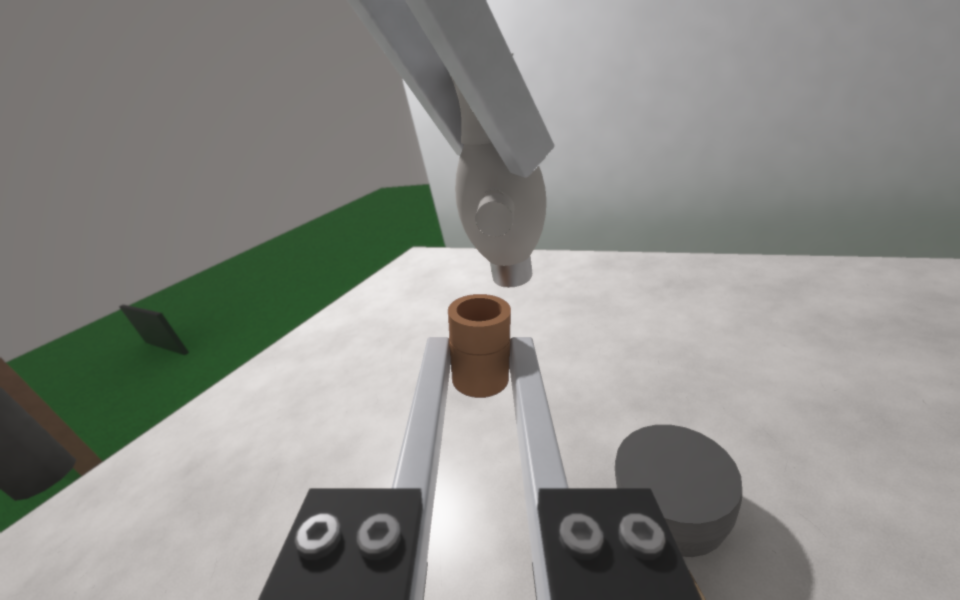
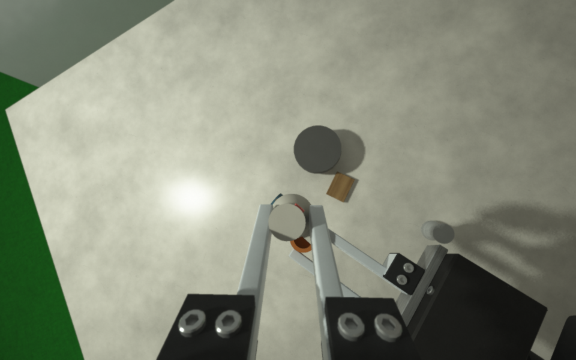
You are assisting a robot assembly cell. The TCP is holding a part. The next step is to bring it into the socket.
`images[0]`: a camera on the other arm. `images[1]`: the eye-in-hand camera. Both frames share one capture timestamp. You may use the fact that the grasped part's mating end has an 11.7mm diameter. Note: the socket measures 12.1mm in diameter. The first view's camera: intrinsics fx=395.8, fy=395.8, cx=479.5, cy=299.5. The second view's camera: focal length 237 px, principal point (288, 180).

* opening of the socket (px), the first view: (479, 309)
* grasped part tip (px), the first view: (512, 277)
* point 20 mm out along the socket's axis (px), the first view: (478, 237)
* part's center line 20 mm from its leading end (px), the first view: (502, 212)
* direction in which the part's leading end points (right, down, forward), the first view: [0.17, 0.82, 0.54]
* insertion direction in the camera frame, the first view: [0.01, 0.87, 0.49]
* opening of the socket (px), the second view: (303, 238)
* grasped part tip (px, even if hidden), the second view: (294, 212)
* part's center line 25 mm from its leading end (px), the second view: (291, 216)
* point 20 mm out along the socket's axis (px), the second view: (303, 238)
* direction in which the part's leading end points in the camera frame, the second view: [0.08, 0.07, 0.99]
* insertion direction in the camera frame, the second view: [0.05, 0.24, 0.97]
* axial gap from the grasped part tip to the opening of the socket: 2.7 mm
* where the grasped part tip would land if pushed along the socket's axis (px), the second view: (294, 213)
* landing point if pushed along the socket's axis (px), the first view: (512, 285)
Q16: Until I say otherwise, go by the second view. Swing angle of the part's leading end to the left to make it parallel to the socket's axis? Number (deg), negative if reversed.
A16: 2
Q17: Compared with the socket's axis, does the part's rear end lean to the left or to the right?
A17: left
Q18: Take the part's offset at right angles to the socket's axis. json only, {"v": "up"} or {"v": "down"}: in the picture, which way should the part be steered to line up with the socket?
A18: {"v": "down"}
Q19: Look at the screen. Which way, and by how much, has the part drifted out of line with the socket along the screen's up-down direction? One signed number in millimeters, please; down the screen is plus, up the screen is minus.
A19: -15.5 mm
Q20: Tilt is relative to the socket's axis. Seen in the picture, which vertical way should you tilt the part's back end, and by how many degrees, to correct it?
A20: Up, 10°
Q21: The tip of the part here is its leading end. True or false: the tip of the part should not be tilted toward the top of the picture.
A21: True
